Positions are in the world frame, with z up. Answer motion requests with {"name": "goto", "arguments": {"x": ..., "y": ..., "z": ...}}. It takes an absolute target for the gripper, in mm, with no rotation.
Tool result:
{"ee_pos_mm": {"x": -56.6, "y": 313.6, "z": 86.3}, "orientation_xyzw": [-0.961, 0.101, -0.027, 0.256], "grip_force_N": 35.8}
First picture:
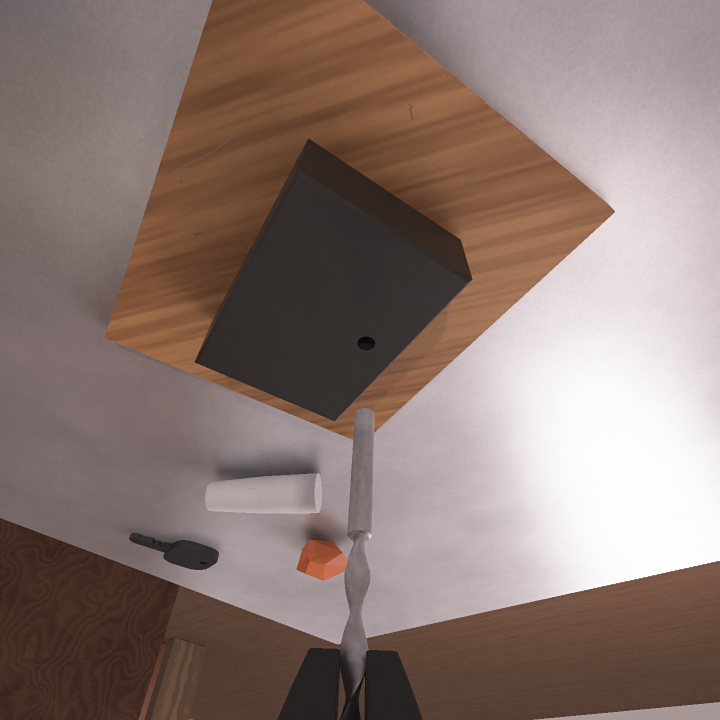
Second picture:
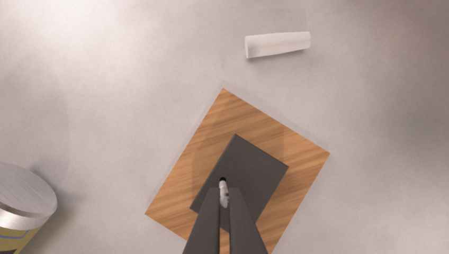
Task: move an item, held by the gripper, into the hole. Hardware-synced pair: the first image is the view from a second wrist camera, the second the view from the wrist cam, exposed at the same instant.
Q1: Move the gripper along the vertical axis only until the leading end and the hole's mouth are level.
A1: {"name": "goto", "arguments": {"x": -56.6, "y": 313.6, "z": 65.4}}
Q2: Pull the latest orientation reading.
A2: [-0.961, 0.101, -0.027, 0.256]
